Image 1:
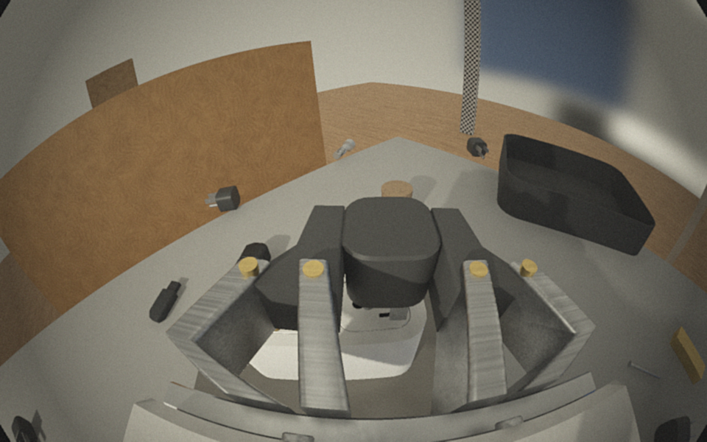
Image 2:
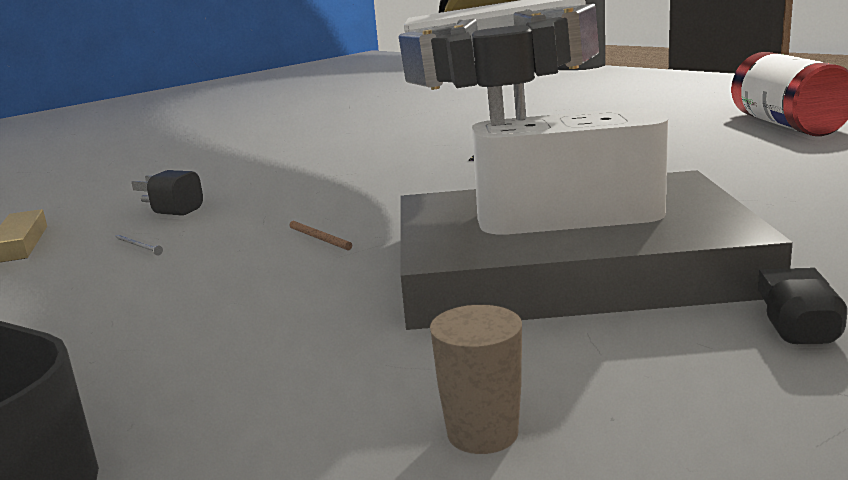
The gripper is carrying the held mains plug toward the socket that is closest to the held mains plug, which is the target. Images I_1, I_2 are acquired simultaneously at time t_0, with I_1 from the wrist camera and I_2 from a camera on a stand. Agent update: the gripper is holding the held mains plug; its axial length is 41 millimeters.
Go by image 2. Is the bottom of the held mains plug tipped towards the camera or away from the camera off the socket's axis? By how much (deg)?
0 degrees
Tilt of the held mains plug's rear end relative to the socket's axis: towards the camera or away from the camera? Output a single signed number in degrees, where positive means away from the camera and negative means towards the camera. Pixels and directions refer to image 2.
0
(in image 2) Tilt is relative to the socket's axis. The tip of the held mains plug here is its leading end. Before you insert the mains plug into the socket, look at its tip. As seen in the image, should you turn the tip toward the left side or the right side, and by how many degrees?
The left side, 2 degrees
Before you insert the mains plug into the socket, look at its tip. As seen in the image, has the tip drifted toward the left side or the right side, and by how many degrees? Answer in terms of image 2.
The right side, 2 degrees
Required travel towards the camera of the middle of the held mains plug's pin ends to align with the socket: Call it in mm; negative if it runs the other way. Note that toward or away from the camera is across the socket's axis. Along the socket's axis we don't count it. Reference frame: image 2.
2.7
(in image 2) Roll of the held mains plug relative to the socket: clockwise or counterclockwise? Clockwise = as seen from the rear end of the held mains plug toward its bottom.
clockwise
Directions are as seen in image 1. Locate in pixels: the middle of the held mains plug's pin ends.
(383, 305)
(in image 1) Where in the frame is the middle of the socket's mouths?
(373, 302)
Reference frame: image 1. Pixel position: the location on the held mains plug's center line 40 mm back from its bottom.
(389, 225)
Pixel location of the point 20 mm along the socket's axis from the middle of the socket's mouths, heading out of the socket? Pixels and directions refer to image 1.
(372, 270)
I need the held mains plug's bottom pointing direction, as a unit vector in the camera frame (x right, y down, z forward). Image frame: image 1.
[0.04, 0.79, 0.61]
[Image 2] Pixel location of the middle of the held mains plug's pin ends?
(508, 121)
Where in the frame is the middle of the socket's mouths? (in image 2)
(517, 126)
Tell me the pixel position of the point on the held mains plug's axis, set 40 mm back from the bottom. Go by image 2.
(501, 32)
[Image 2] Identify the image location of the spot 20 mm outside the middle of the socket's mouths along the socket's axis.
(515, 82)
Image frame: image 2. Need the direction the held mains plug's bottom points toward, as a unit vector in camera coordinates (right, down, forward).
[0.12, 0.93, 0.35]
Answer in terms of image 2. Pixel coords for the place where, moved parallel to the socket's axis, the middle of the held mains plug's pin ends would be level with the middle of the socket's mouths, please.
(508, 125)
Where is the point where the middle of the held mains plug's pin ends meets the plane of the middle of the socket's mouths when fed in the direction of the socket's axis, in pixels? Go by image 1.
(383, 308)
